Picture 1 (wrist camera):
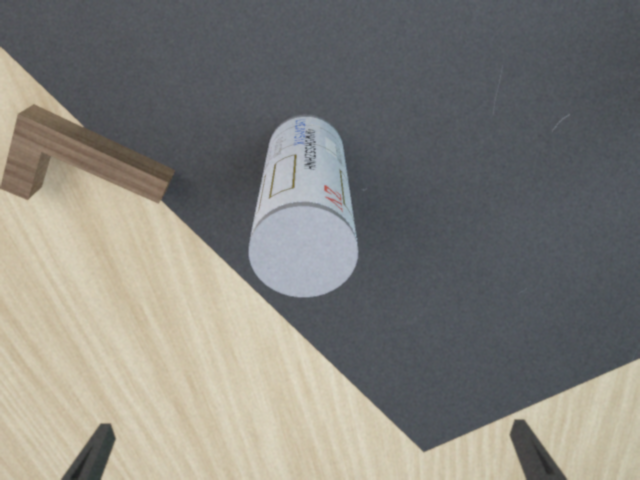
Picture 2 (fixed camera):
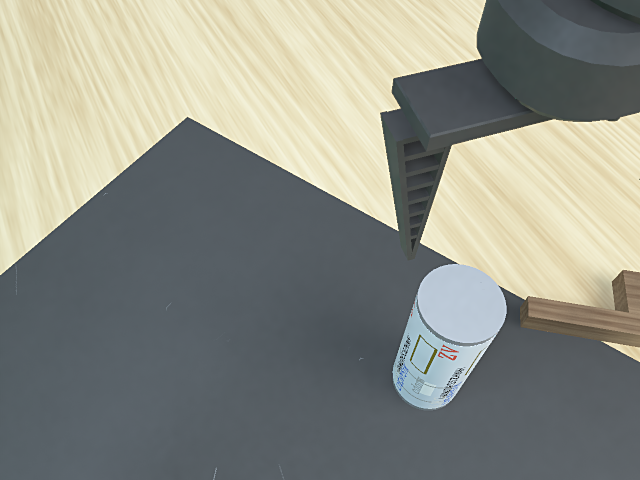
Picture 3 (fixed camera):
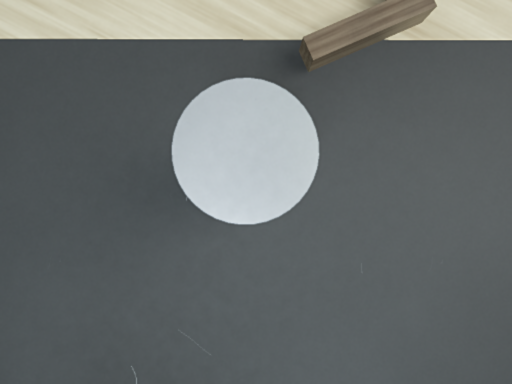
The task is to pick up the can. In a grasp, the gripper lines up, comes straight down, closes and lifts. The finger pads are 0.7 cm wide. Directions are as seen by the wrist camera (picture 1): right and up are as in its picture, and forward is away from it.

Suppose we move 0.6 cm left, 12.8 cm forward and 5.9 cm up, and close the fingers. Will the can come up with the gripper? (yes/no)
yes

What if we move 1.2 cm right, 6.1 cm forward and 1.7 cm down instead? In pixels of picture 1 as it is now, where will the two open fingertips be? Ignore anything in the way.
(210, 413) and (481, 411)
